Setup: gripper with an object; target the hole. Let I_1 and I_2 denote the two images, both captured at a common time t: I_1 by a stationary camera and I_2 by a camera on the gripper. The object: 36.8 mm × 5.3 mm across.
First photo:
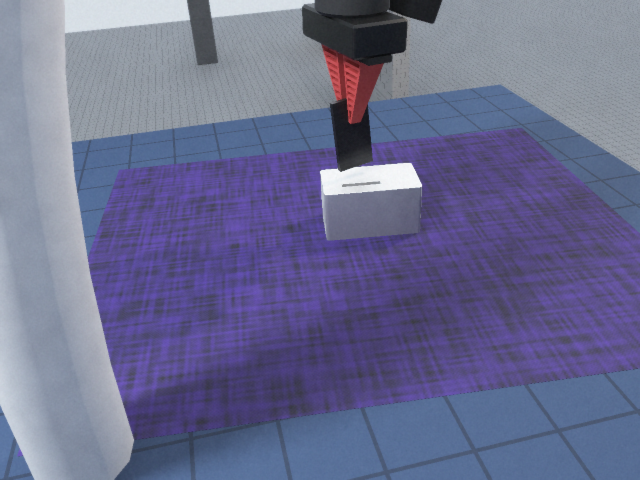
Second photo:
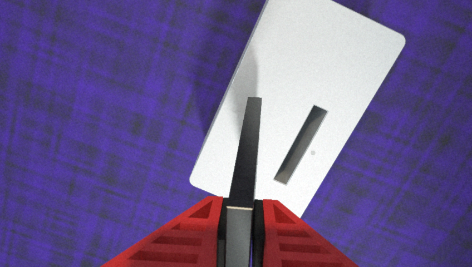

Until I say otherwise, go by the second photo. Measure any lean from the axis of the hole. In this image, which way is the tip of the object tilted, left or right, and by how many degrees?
Right, 3 degrees

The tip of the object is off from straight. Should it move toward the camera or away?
away

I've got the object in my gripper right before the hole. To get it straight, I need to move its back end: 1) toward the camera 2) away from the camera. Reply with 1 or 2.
1

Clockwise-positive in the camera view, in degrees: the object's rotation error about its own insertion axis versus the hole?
-22°

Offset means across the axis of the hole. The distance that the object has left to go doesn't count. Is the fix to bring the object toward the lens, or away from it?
Away from the lens, 9.2 mm.

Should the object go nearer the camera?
No

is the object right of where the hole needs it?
no

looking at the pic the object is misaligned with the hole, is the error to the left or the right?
to the left
